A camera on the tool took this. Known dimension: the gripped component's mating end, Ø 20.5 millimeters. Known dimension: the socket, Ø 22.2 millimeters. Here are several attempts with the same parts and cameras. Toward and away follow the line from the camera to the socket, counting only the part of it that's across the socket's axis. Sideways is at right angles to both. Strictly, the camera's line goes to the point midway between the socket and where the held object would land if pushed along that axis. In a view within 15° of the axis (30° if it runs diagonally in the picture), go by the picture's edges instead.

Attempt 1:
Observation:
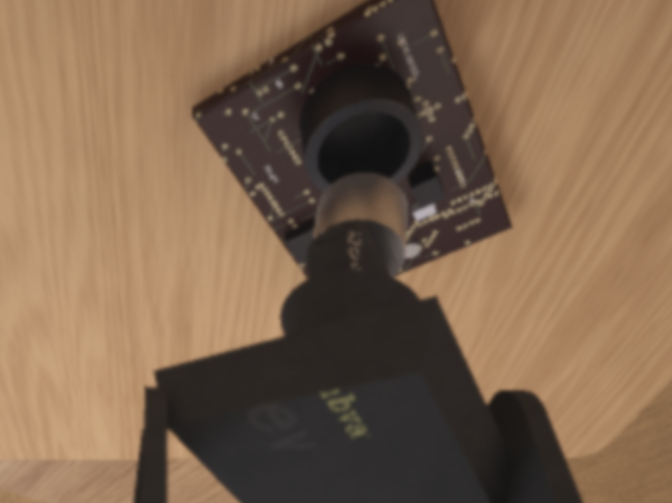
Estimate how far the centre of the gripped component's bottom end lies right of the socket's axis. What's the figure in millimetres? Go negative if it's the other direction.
-3.1
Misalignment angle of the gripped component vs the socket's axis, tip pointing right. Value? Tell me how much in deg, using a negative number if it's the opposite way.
11
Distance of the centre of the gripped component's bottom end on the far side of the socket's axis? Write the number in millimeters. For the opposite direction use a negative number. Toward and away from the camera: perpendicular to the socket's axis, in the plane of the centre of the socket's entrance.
3.6
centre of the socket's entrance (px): (363, 153)
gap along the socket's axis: 14.3 mm

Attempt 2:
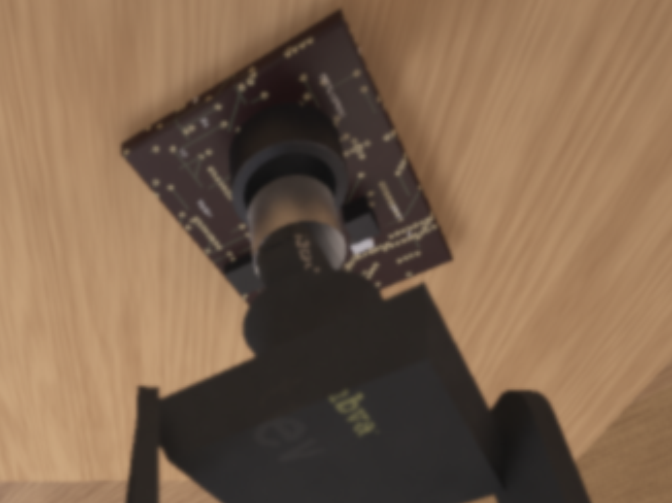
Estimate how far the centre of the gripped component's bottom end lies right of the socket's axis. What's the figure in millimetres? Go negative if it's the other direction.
-0.5
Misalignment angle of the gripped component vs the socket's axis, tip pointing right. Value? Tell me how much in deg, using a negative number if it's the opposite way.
-2
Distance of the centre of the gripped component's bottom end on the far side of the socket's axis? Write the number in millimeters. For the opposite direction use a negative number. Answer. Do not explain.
2.1
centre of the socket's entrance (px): (289, 192)
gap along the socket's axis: 3.9 mm

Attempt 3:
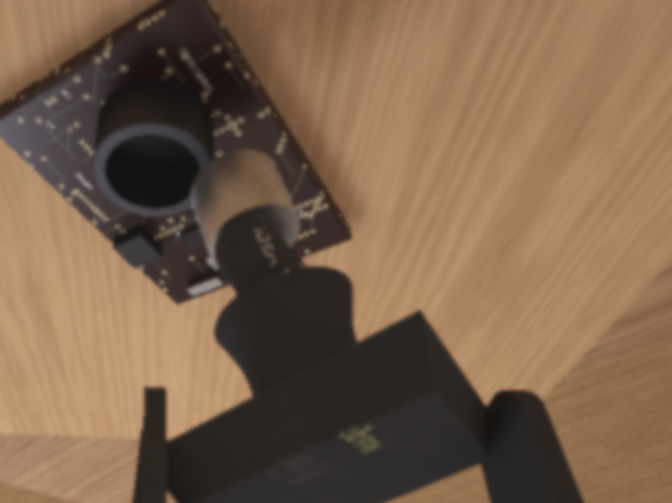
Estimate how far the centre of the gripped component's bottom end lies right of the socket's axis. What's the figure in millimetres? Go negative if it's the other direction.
18.4
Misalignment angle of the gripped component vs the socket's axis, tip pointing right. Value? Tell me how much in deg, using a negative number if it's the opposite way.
-16
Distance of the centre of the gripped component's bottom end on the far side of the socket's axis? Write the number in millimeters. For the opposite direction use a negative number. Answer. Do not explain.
-0.4
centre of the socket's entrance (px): (152, 173)
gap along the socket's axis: 2.9 mm

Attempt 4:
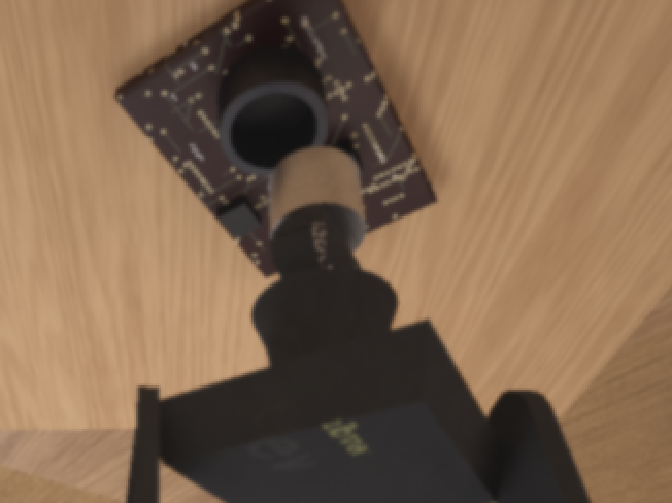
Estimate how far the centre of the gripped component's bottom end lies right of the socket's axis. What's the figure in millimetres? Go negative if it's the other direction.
7.9
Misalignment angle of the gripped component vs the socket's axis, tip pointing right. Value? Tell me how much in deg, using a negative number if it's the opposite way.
2
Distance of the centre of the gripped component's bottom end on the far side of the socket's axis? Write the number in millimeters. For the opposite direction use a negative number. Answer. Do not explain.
-3.9
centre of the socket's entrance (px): (273, 132)
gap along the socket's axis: 24.8 mm

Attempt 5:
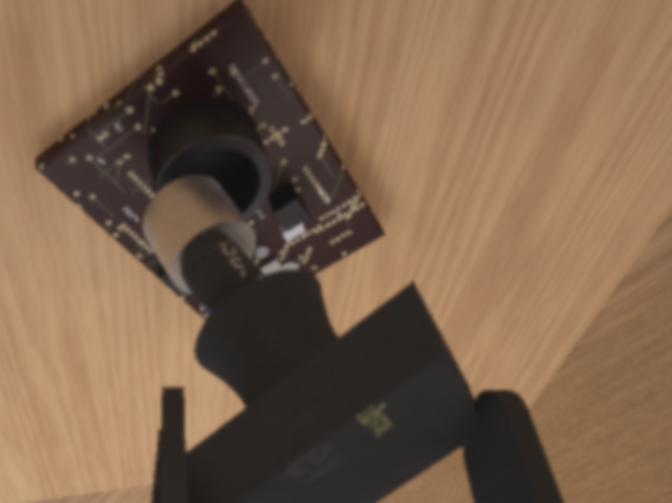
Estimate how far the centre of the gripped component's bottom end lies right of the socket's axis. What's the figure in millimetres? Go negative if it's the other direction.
-8.5
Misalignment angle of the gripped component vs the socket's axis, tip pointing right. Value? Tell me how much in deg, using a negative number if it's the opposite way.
-16
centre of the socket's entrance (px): (214, 189)
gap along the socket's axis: 5.3 mm

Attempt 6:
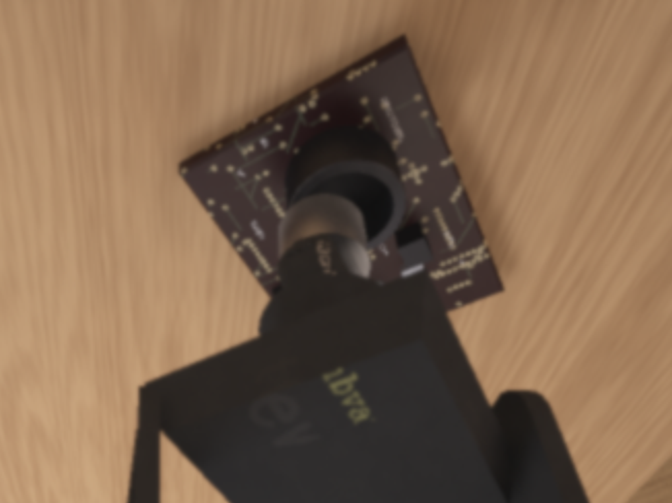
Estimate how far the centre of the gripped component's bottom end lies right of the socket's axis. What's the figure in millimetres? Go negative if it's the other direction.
-6.7
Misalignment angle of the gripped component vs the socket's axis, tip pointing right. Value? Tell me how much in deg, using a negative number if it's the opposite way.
1
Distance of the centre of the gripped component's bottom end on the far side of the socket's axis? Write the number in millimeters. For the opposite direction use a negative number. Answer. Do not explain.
2.4
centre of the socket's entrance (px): (346, 213)
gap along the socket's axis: 1.0 mm

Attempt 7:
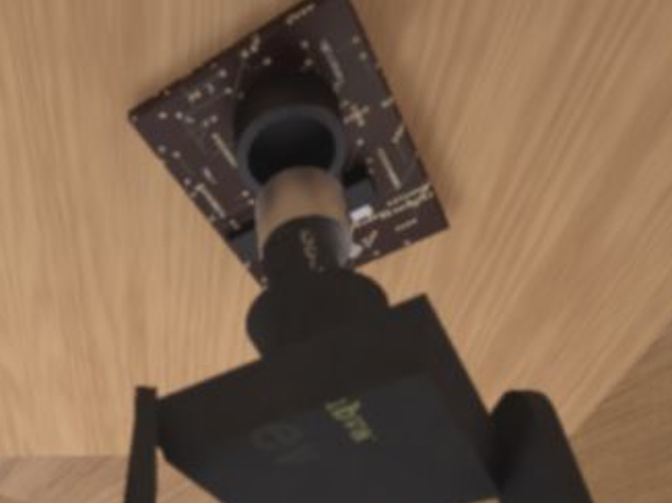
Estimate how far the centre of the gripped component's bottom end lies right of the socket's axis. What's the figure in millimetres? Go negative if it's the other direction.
0.0
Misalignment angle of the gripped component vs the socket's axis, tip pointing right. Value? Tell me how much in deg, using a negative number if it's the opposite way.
0
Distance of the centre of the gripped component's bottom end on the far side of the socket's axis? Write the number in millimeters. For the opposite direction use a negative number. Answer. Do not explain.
0.0
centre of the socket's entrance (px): (291, 156)
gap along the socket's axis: 17.0 mm

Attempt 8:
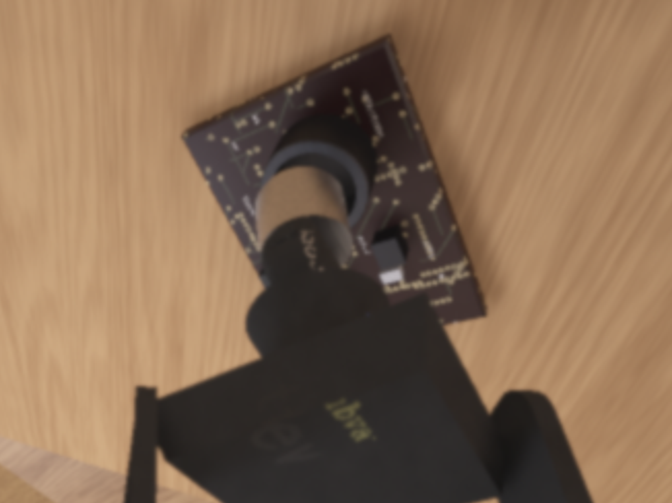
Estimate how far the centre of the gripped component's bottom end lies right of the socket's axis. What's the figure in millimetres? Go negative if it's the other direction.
-2.5
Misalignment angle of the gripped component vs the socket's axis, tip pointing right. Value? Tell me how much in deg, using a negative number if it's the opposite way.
-21
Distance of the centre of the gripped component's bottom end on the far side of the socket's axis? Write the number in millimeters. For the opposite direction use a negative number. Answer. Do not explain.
-6.2
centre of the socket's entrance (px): (312, 193)
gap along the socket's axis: 15.3 mm
